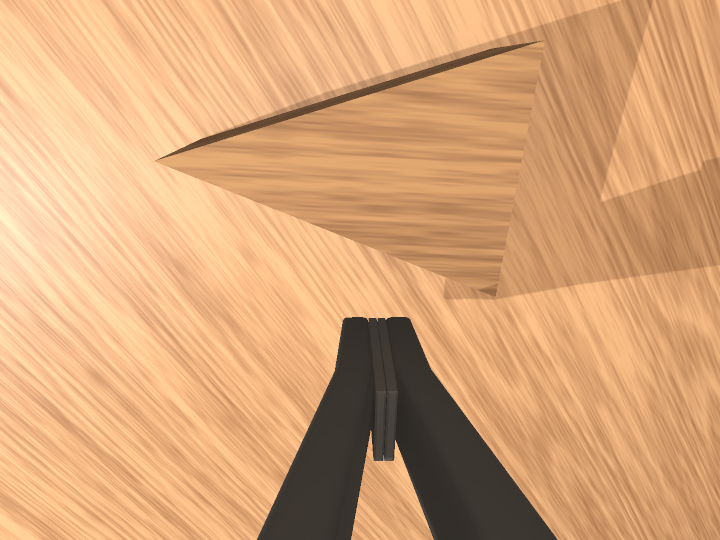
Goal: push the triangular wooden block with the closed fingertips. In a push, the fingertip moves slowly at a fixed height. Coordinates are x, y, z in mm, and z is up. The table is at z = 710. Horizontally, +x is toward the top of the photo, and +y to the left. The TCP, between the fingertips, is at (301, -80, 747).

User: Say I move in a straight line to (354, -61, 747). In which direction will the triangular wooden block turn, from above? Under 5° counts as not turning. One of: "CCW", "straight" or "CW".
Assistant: CW

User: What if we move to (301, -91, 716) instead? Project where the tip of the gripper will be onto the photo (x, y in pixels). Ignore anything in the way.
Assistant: (399, 301)

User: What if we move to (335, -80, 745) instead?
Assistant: (377, 240)

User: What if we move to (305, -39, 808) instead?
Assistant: (166, 516)

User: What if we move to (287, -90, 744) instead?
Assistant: (405, 379)

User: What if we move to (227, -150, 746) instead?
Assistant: (561, 513)

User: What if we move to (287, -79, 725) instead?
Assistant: (368, 349)
